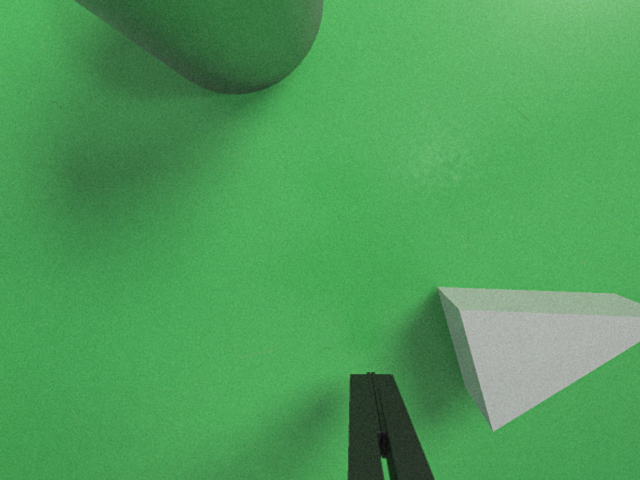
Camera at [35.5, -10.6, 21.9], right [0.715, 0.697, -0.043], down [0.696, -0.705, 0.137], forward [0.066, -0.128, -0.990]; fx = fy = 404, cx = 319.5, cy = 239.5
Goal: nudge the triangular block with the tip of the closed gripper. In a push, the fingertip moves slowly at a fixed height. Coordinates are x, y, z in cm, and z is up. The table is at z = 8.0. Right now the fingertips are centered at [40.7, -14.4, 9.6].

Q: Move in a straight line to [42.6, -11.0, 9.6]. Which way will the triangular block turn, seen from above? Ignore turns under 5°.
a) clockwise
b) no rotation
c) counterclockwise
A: b

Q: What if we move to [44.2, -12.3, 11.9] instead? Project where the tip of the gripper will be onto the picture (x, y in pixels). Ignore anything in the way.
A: [529, 463]

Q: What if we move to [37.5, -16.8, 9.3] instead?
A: [247, 362]

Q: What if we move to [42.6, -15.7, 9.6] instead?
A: [383, 447]

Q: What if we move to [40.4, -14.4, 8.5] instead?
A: [362, 364]

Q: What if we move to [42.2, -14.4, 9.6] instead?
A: [404, 414]
